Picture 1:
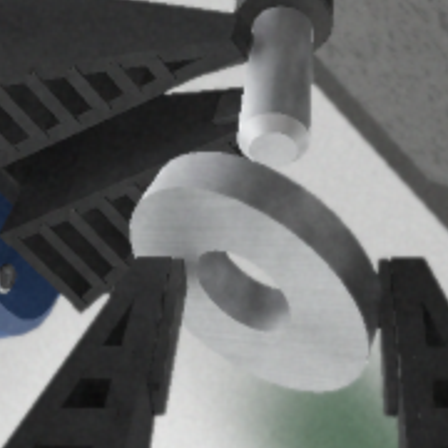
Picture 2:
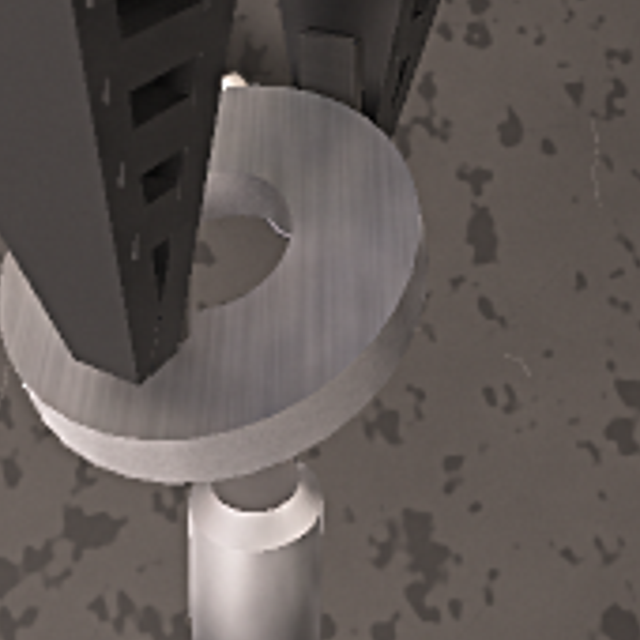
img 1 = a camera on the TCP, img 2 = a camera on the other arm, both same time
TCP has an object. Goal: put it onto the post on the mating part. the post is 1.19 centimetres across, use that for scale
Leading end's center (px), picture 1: x=262, y=250
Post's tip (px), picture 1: x=273, y=150
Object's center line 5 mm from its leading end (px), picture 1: x=245, y=285
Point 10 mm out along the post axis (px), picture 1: x=268, y=208
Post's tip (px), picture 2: x=255, y=478
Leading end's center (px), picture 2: x=224, y=281
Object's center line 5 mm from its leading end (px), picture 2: x=210, y=243
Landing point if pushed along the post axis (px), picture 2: x=226, y=466
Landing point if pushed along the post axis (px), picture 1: x=272, y=136
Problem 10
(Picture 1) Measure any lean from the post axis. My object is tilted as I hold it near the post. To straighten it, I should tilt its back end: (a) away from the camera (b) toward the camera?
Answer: b
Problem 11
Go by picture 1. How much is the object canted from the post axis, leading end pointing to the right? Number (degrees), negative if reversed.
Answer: 22
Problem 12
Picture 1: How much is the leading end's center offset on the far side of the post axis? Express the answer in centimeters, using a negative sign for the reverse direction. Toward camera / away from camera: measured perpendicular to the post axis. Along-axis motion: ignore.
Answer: -0.3
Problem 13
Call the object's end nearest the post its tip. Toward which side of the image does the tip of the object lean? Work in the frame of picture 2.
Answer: Right
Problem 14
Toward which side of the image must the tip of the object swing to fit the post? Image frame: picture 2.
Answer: Left
